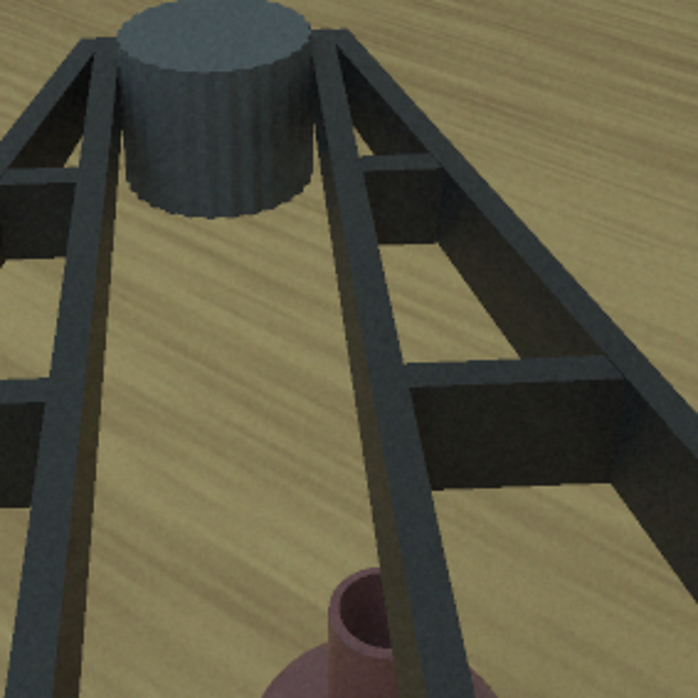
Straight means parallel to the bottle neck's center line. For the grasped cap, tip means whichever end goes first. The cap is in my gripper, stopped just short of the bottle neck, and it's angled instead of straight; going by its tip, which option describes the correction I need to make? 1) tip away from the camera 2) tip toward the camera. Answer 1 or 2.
1

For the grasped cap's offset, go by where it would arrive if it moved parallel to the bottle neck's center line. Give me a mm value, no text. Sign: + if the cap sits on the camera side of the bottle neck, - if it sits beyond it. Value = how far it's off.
-17.9

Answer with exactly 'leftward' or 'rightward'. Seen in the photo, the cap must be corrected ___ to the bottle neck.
rightward
